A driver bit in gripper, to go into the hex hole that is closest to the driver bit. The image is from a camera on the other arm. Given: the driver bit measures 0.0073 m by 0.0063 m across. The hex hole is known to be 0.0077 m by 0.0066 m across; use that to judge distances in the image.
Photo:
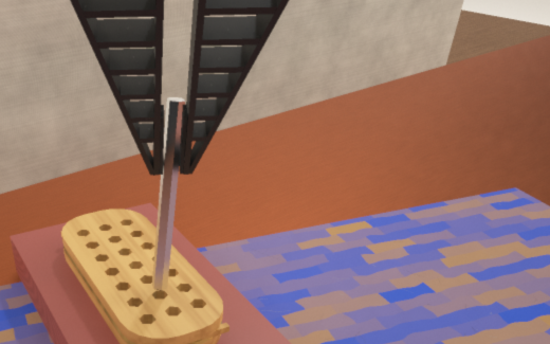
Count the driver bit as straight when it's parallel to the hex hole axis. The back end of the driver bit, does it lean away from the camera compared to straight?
Yes

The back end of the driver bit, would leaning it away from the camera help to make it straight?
No

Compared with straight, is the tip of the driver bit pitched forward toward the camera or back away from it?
The tip is pitched forward toward the camera.

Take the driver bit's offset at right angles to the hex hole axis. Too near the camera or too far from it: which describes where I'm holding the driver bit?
Too far from it.

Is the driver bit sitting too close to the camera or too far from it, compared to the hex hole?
Too far

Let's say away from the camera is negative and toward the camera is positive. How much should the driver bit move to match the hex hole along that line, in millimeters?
+1.6 mm

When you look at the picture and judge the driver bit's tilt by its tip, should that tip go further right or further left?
The tip should go further right.

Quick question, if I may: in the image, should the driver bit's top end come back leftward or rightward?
It should come back 5° leftward.

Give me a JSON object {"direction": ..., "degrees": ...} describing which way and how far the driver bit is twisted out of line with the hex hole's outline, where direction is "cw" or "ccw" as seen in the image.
{"direction": "cw", "degrees": 11}

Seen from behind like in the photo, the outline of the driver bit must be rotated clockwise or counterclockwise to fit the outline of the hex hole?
counterclockwise
